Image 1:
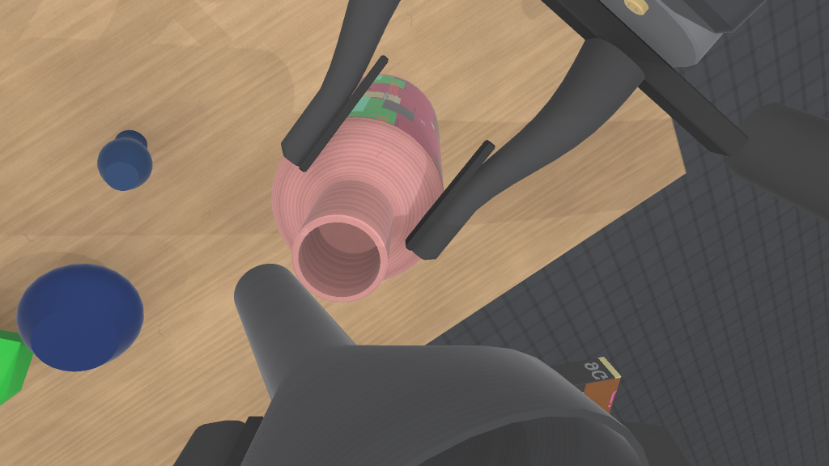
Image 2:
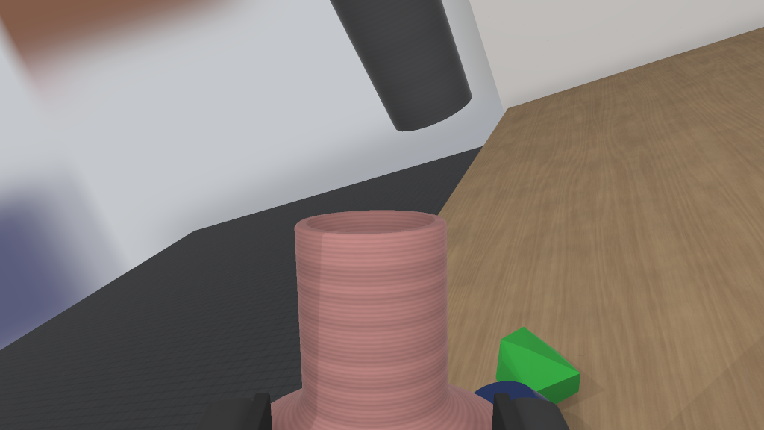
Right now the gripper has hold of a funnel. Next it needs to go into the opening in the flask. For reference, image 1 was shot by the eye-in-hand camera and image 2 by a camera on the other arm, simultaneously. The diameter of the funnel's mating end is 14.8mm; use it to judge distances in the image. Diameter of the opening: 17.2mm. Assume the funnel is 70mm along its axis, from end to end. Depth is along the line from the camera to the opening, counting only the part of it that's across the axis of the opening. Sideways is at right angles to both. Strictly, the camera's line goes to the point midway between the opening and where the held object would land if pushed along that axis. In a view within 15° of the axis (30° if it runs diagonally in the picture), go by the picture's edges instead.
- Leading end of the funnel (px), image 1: (266, 292)
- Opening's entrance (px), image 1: (339, 260)
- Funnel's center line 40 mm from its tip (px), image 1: (345, 422)
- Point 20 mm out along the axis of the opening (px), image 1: (323, 308)
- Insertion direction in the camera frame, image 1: [0.02, -0.38, 0.93]
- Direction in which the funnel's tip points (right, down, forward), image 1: [-0.47, -0.34, 0.82]
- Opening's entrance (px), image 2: (370, 220)
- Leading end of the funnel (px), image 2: (432, 110)
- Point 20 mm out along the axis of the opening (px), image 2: (366, 66)
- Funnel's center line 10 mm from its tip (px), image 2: (405, 44)
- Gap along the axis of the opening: 14.5 mm
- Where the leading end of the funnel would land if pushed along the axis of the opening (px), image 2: (433, 211)
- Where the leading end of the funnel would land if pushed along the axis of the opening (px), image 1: (284, 260)
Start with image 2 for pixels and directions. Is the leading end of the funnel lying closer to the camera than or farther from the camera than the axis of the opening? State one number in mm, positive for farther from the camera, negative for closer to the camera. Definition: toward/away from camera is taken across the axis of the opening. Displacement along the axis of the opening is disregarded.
7.5
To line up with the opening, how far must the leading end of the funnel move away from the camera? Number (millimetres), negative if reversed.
-7.5
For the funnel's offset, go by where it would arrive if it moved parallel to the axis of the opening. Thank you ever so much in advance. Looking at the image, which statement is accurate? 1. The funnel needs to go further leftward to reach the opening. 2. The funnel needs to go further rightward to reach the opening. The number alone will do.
1
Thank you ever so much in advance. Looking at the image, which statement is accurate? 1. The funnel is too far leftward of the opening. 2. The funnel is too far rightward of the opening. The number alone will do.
2
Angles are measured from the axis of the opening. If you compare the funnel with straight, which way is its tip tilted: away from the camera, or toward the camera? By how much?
Away from the camera, 19.5 degrees
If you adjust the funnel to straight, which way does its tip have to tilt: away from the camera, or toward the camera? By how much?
Toward the camera, 19.5 degrees
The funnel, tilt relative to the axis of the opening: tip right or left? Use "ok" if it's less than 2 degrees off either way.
Right
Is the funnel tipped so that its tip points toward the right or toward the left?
Its tip points toward the right.
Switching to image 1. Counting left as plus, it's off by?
10.5 mm
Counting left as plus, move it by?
-10.5 mm
